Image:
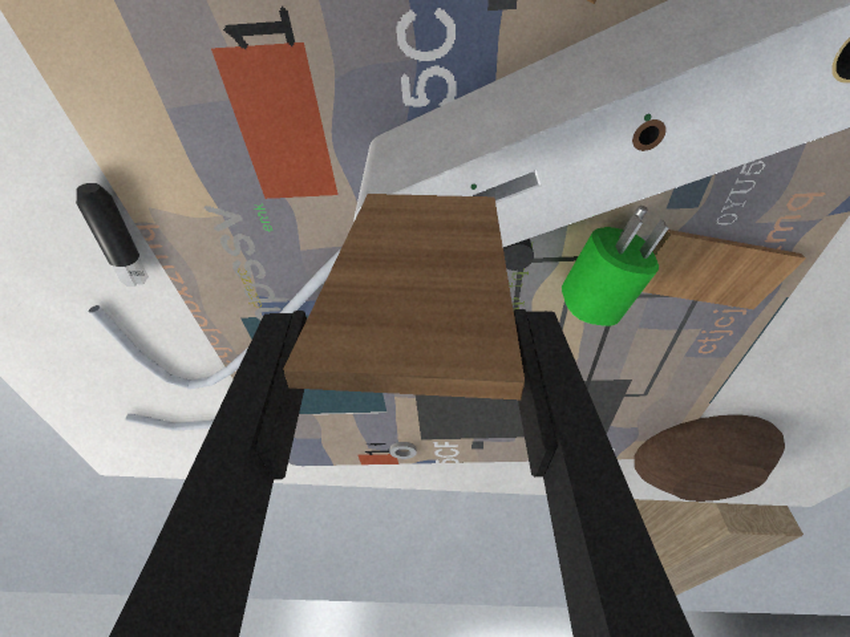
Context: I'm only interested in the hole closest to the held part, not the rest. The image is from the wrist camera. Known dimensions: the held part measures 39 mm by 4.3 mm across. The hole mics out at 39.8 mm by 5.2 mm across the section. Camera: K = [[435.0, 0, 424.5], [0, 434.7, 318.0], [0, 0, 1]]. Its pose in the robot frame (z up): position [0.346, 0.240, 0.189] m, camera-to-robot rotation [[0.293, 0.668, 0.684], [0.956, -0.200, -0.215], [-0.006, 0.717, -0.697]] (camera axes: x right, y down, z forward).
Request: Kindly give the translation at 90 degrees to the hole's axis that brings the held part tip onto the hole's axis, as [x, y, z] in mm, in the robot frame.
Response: [11.8, 14.0, 0.0]
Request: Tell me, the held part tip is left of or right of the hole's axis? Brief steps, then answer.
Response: Tip at [430, 201], hole at [479, 200]
Gap along the axis ≈ 12.7 mm
Pushed straight in, it lands at [430, 181]
Its miss has a component of 47.2 px left
Scale that way ≈ 2.99 px/mm
Offset = 47.2 / 2.99 = 15.8 mm
=> Left
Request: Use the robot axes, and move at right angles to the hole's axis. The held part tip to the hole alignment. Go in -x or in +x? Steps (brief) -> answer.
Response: Move right ≈ 15.8 mm, along [0.17, 0.98, 0.00]
Move away from the camera ≈ 9.2 mm, along [0.98, -0.17, 0.00]
x: 15.8 × 0.17 + 9.2 × 0.98 = 11.7 mm
=> +x
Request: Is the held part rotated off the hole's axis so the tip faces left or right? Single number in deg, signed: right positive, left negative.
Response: 2
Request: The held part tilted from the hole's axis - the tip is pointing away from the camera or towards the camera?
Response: Away
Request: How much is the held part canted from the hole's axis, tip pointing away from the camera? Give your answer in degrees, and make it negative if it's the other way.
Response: 10
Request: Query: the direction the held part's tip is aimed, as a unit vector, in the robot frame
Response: [0.17, 0.01, -0.98]
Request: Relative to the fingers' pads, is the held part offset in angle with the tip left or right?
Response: Right
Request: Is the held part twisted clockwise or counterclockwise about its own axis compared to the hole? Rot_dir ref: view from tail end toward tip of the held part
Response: Clockwise
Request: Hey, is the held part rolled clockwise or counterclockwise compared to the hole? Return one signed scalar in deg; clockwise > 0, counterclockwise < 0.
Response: 24
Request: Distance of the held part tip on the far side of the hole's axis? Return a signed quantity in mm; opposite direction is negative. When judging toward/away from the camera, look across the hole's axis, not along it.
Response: -9.2
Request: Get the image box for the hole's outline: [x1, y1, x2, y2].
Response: [423, 171, 539, 226]
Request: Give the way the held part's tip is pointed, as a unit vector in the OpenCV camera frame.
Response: [0.07, -0.59, 0.80]
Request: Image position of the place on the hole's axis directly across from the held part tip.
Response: [482, 221]
